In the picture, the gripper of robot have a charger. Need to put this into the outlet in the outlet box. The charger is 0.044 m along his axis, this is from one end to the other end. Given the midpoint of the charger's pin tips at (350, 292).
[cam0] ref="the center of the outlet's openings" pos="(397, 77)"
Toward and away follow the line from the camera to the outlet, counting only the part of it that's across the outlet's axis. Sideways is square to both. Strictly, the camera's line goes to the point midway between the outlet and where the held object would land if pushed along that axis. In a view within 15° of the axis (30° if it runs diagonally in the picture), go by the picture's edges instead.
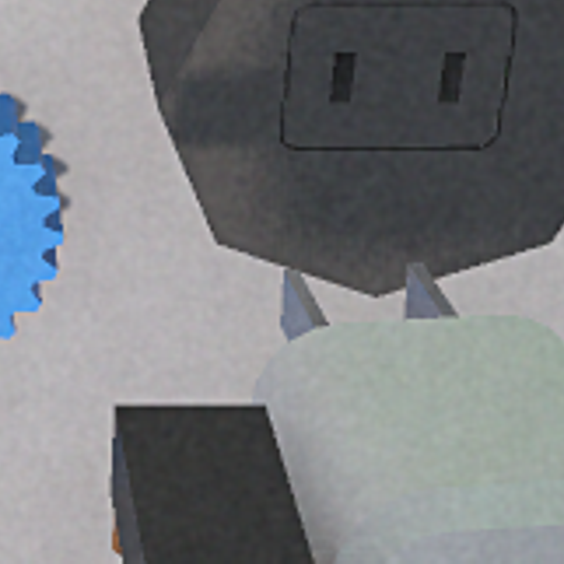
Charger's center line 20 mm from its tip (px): (421, 412)
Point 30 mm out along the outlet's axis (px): (468, 250)
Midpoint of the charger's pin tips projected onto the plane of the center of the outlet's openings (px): (280, 79)
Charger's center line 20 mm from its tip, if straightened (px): (399, 444)

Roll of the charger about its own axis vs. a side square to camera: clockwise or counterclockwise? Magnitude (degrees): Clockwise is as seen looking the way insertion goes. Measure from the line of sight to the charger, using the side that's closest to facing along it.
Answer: 30 degrees clockwise

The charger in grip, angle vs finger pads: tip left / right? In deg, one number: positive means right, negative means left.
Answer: -5

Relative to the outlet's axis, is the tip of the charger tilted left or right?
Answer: Left

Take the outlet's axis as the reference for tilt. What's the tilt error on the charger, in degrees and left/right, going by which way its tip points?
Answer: 8° left

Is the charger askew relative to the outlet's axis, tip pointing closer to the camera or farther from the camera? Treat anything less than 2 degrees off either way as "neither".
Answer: Farther

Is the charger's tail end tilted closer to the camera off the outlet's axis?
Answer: Yes
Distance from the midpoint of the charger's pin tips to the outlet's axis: 0.014 m
